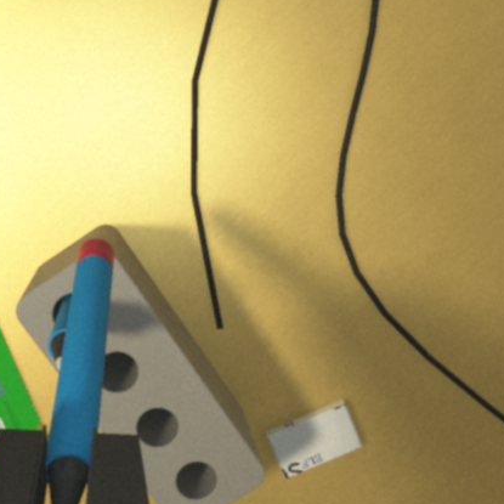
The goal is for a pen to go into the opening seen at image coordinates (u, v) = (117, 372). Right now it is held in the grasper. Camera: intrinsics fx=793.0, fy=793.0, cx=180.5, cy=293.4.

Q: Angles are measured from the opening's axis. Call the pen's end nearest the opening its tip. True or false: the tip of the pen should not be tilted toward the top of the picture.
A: True
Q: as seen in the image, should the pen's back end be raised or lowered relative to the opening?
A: it should be raised.
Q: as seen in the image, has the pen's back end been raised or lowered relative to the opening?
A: it's been lowered.
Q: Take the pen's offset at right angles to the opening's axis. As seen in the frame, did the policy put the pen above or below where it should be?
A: Above
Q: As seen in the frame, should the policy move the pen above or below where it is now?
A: Below
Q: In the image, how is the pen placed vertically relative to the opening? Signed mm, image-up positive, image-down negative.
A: +38.9 mm
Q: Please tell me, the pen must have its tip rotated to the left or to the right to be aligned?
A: To the left.
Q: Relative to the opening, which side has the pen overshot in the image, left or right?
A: Left
